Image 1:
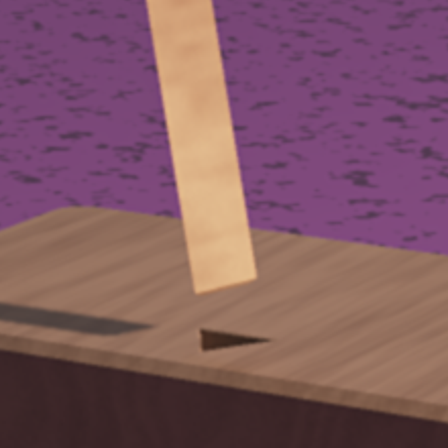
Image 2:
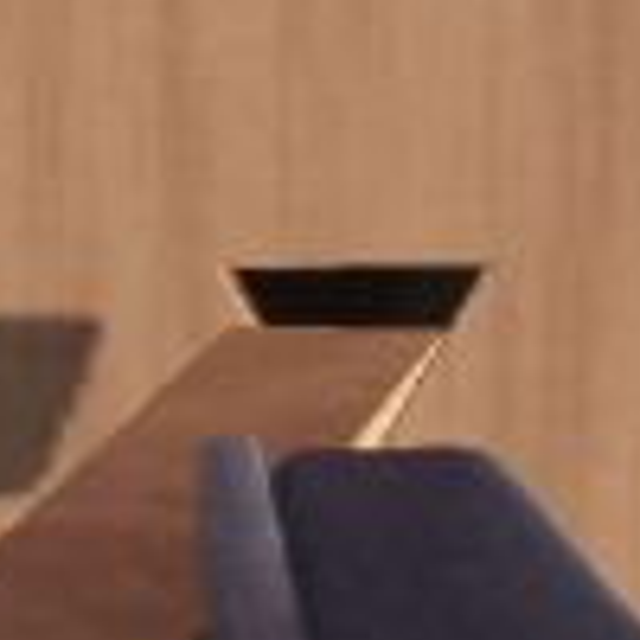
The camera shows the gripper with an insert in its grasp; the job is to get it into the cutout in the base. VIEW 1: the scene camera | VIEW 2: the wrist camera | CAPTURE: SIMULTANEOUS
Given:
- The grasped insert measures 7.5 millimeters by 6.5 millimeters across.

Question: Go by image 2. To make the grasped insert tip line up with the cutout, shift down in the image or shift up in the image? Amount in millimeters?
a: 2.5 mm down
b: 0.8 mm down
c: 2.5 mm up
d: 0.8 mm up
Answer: d

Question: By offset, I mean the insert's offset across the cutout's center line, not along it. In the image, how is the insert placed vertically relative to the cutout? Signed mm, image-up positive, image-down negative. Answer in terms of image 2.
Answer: -0.8 mm

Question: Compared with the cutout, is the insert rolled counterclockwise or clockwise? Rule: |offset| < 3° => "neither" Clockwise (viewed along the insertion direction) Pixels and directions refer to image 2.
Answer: neither
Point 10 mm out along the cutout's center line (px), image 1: (227, 247)
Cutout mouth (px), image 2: (353, 342)
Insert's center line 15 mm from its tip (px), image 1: (193, 148)
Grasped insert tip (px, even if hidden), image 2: (339, 388)
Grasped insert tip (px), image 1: (216, 288)
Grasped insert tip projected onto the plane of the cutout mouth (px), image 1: (215, 340)
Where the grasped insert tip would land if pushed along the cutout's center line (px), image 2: (329, 363)

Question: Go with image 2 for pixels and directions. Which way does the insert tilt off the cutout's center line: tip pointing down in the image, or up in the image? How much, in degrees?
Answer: 0°

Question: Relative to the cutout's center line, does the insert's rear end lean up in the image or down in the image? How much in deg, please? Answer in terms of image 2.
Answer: 0°

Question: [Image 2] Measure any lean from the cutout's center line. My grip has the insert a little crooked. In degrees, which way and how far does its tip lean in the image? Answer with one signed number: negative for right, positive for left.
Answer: -11°

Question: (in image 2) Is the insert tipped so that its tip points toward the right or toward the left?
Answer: Its tip points toward the right.

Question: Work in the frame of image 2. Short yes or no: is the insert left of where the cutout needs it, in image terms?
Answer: Yes
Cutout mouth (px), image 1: (225, 339)
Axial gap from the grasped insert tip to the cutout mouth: 5.6 mm
